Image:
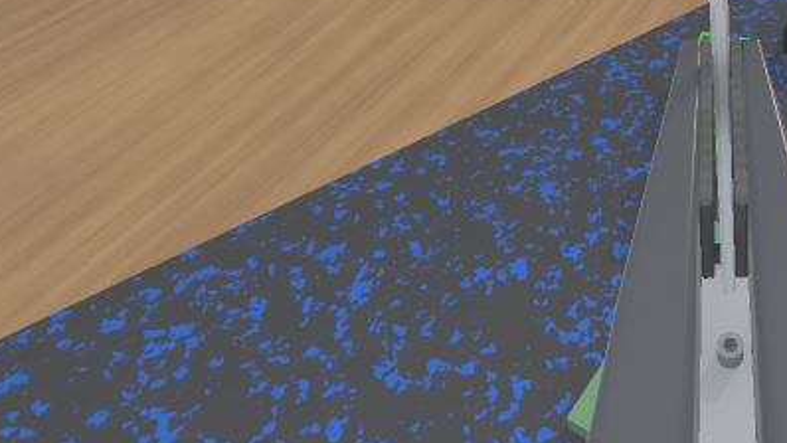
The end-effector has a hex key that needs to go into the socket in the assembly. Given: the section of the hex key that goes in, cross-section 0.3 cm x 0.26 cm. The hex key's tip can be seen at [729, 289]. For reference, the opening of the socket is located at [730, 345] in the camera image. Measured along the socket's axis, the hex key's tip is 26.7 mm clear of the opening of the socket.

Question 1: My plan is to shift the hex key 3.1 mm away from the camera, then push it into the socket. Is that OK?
No. Roll the hex key 8 degrees clockwise, as seen from its tail end. Then make that move, and push it straight in.

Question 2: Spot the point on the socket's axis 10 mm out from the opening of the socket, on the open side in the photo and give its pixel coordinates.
[730, 321]

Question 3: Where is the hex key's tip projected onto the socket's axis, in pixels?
[729, 277]

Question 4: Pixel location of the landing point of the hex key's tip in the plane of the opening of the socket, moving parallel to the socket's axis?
[729, 357]
